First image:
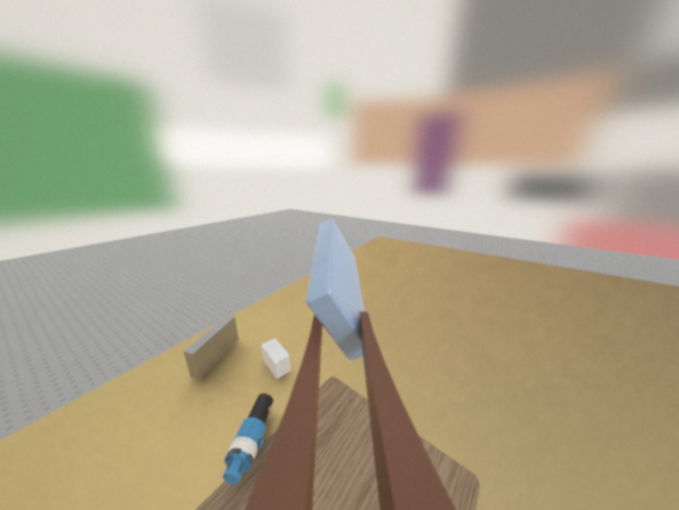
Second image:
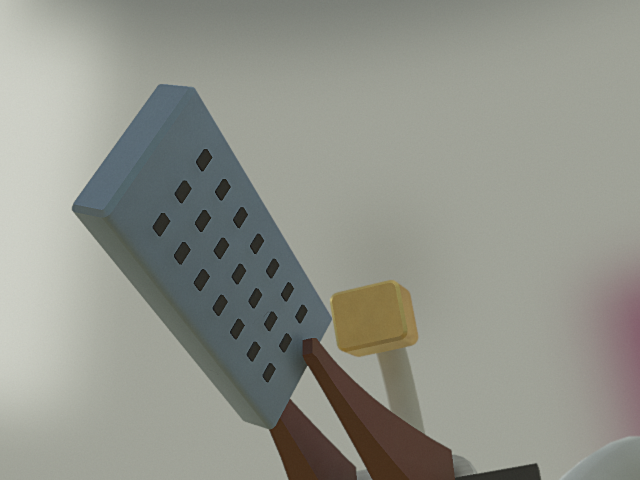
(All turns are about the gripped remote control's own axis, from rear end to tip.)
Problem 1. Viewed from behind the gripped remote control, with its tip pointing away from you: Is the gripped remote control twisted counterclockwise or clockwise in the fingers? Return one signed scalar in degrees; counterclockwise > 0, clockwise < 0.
29

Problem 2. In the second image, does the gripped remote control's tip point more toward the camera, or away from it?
toward
